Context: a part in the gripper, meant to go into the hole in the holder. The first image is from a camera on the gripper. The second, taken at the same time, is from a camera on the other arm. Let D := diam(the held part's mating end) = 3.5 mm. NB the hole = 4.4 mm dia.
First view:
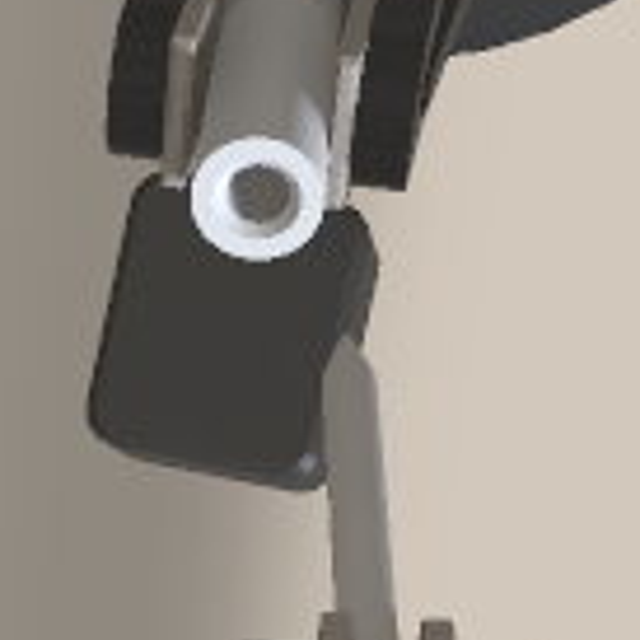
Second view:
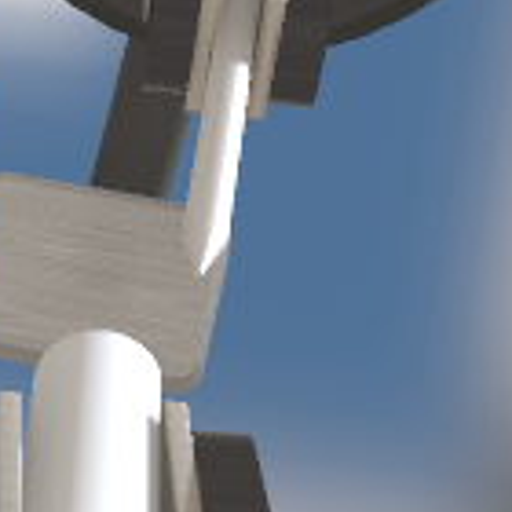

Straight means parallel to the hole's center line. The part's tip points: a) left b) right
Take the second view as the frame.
a
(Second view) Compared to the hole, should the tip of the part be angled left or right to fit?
Right.
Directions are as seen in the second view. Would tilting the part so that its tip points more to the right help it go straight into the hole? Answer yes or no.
yes
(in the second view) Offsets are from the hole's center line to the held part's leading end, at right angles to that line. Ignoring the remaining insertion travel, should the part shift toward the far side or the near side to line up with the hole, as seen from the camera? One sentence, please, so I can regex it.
It should shift toward the far side.
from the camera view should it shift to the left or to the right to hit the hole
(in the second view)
to the left
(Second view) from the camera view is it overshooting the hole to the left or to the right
to the right
